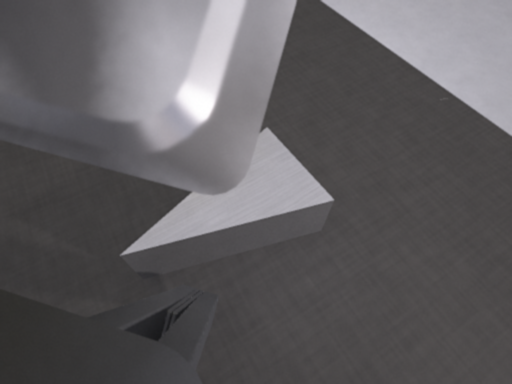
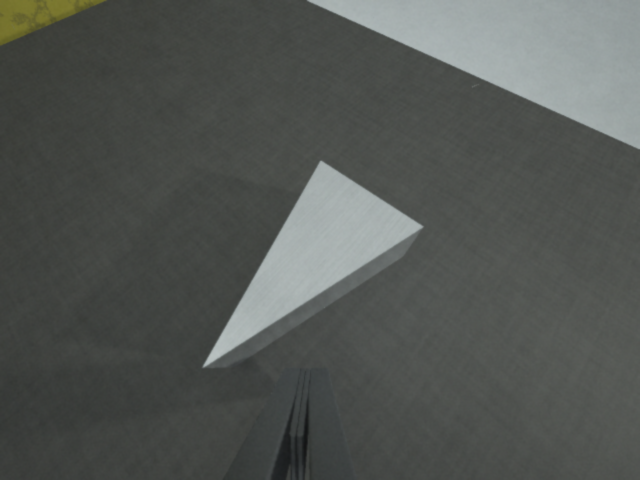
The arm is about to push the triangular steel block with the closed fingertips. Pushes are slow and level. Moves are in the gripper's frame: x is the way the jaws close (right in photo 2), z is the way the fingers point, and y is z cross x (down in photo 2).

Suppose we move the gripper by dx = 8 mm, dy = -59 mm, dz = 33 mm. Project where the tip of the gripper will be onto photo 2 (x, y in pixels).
[323, 245]

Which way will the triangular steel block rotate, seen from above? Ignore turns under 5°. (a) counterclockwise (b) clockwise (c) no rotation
b
